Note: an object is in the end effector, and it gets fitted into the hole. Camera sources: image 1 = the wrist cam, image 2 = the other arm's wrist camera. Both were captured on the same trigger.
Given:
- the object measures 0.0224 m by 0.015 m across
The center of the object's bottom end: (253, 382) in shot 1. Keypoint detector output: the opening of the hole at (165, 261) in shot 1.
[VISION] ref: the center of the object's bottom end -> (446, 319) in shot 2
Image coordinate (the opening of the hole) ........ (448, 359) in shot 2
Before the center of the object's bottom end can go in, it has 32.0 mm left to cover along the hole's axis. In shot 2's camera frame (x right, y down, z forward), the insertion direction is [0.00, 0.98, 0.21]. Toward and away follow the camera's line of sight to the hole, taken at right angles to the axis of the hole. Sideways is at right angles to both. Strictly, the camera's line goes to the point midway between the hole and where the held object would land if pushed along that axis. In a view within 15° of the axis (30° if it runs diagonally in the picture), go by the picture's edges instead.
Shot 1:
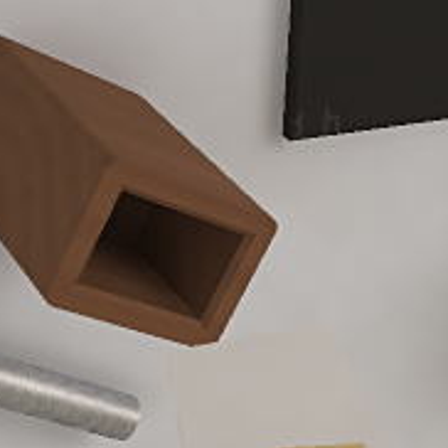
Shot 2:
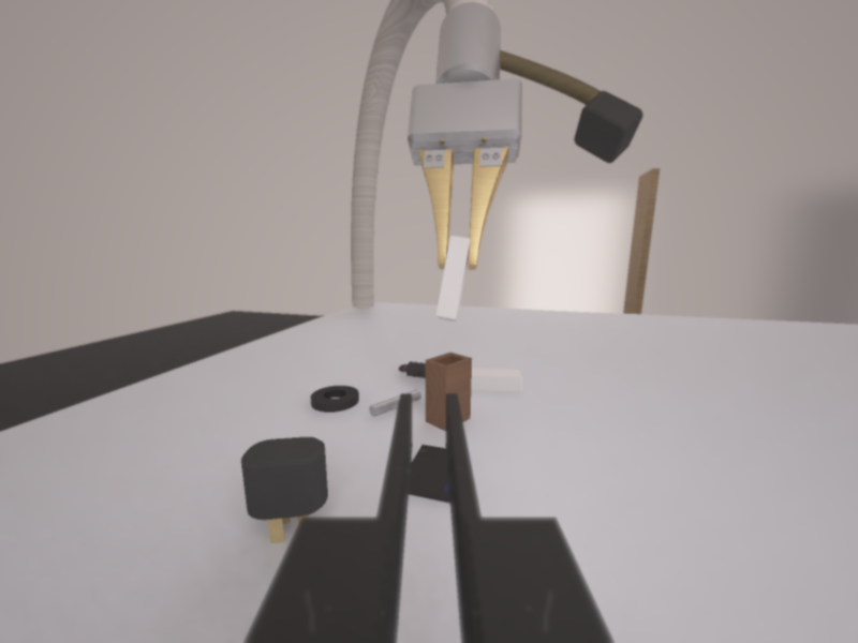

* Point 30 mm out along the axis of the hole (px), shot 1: (255, 359)
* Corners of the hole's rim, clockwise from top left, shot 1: (124, 193), (248, 238), (203, 324), (79, 286)
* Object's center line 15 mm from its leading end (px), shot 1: (271, 437)
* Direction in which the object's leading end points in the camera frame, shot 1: [-0.23, -0.53, 0.82]
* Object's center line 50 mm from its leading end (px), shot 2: (457, 257)
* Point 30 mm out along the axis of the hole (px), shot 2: (449, 322)
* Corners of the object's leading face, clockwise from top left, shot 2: (437, 316), (454, 319), (455, 321), (439, 319)
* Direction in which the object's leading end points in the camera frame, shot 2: [-0.18, 0.98, -0.06]
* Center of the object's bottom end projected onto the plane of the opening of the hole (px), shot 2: (446, 358)
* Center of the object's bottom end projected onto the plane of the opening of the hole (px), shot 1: (158, 276)
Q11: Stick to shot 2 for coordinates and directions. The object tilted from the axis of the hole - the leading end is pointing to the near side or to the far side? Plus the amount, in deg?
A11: Near side, 16°
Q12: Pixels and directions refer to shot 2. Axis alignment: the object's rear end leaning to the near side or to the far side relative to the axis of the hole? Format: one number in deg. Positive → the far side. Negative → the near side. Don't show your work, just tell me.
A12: 16
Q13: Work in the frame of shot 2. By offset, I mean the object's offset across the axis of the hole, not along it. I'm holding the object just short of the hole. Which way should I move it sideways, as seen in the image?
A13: Right.
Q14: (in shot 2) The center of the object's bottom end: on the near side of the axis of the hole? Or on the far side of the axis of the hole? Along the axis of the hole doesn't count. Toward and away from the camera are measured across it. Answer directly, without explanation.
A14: Far side
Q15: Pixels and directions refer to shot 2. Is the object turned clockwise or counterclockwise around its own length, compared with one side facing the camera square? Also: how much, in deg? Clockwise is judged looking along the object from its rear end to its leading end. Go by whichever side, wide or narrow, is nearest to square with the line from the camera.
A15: Clockwise, 5°
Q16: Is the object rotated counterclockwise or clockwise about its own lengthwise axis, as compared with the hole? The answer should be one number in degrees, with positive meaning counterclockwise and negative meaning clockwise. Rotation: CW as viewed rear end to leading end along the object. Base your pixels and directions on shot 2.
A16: 36
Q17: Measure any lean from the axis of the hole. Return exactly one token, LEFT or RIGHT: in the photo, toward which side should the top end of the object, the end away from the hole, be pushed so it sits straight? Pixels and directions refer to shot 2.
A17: LEFT
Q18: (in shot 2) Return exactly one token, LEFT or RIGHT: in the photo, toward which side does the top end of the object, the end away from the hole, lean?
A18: RIGHT
